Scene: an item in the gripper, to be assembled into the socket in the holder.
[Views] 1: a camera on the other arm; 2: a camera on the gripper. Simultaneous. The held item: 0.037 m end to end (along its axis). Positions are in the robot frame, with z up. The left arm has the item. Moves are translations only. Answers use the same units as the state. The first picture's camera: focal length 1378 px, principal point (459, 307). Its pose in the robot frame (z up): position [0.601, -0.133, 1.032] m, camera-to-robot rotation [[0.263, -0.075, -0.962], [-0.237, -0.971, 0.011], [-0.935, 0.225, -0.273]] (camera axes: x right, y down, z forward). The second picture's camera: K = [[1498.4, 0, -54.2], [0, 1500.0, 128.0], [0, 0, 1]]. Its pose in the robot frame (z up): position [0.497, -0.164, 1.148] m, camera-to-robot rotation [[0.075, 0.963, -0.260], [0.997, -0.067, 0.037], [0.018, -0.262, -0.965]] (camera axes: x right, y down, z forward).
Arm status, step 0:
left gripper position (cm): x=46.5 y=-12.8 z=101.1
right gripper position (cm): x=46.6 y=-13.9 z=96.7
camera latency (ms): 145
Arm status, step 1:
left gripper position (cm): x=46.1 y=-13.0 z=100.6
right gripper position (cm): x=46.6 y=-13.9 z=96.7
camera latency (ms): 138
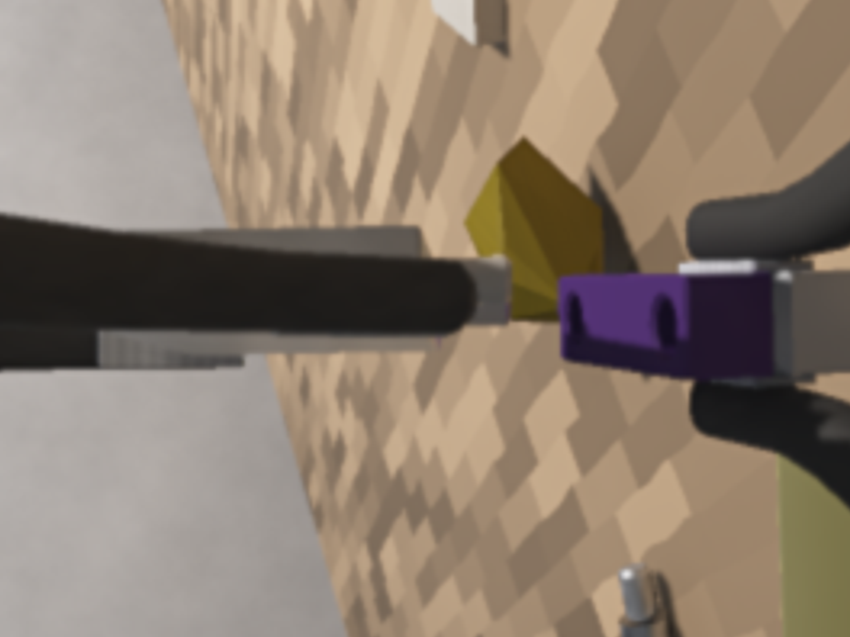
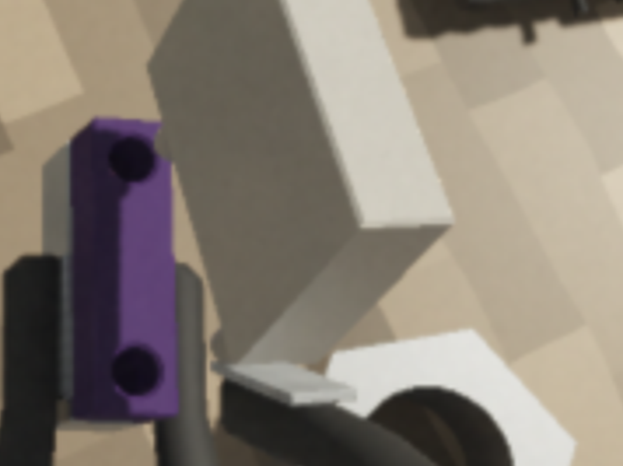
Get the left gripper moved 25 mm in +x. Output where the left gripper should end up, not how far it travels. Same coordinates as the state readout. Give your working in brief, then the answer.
Now at x=46.1 y=-13.0 z=100.6
Move by x=2.5 y=0.0 z=0.0
x: 46.1 + 2.5 = 48.6
y: -13.0 + 0.0 = -13.0
z: 100.6 + 0.0 = 100.6
Final answer: x=48.6 y=-13.0 z=100.6
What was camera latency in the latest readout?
138 ms
